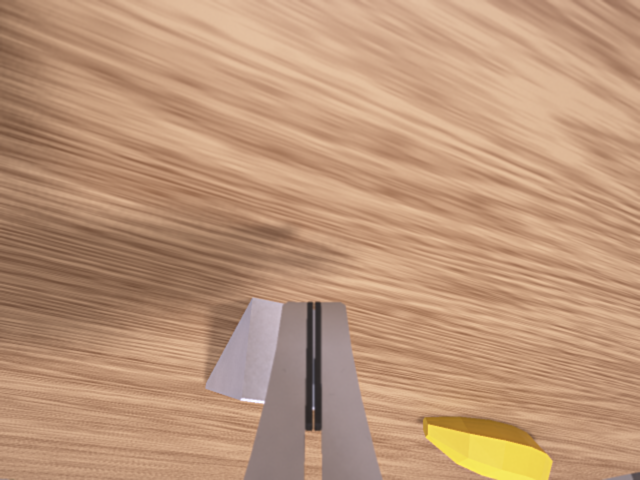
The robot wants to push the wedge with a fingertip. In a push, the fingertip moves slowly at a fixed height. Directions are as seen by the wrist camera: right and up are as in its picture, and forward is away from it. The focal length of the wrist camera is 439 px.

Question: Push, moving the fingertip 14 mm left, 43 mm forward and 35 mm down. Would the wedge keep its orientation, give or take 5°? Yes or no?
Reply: Yes

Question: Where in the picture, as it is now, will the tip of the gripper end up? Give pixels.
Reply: [275, 385]

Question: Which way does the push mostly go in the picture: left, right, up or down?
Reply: down

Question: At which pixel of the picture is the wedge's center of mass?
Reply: [267, 369]

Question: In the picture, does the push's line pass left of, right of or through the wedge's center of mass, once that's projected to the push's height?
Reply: Through it
